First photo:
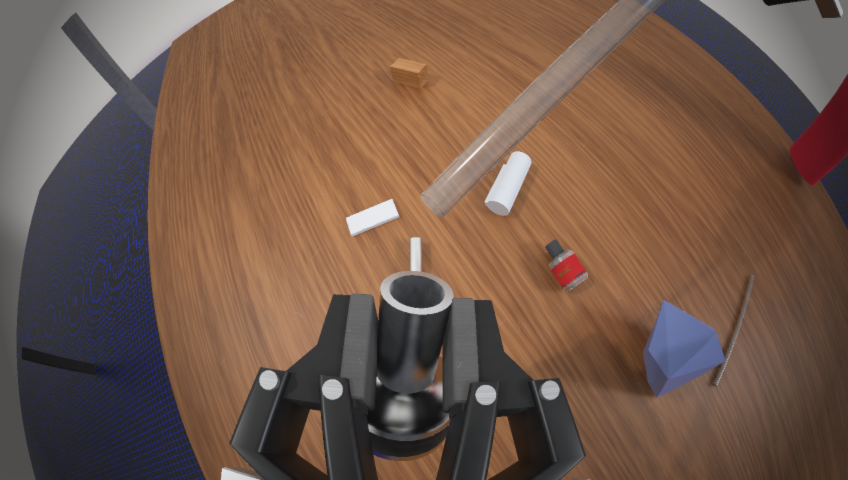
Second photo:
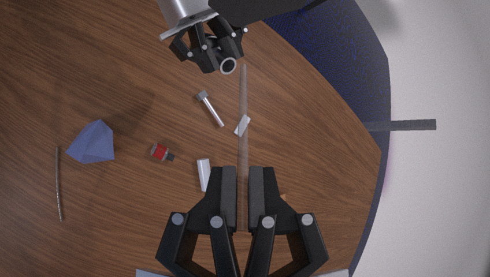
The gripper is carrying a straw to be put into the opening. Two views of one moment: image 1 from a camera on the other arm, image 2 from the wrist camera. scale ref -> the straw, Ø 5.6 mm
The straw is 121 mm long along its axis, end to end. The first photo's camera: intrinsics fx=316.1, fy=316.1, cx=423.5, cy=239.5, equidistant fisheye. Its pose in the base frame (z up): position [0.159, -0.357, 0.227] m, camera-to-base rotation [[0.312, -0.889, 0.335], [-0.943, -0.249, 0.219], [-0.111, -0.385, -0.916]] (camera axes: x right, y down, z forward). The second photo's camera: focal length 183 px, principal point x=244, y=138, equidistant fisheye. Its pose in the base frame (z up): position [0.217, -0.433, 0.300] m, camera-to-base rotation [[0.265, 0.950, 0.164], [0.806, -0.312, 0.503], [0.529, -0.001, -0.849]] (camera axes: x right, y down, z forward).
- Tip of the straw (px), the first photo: x=432, y=205
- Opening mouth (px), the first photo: x=417, y=290
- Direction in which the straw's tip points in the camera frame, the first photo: [-0.67, 0.66, 0.34]
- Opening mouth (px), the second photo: x=228, y=66
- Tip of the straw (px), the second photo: x=243, y=66
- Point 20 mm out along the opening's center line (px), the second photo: x=239, y=74
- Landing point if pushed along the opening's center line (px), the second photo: x=226, y=55
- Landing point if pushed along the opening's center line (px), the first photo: x=414, y=322
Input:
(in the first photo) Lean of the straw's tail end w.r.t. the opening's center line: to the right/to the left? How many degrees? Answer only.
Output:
Right, 34.6°
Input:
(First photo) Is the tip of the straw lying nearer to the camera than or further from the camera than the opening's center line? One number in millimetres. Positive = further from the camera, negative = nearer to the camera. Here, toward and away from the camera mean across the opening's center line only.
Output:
-12.1
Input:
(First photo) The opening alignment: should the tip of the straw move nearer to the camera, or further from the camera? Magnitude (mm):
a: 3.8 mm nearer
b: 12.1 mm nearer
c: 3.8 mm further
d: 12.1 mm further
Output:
d
